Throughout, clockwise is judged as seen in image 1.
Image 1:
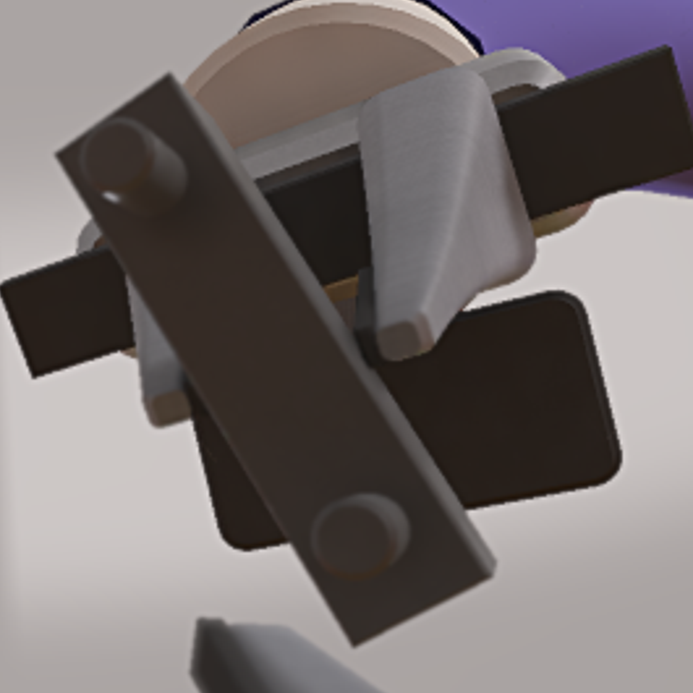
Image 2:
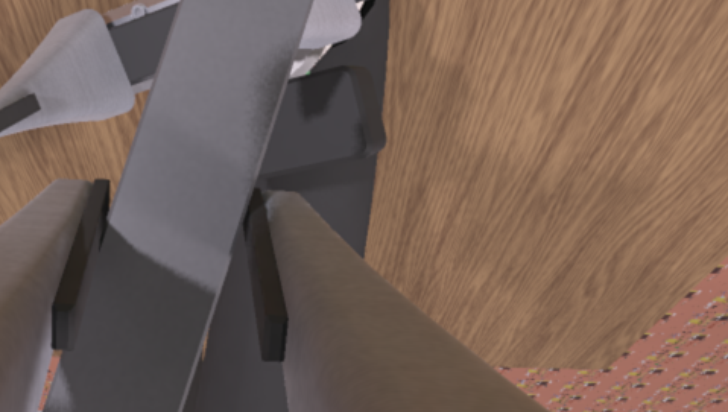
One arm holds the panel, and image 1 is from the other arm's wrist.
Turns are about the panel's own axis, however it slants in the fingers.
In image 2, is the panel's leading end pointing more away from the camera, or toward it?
away
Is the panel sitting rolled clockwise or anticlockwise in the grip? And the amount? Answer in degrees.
anticlockwise, 15°
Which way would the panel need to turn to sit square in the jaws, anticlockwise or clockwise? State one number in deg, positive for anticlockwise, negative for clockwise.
-15
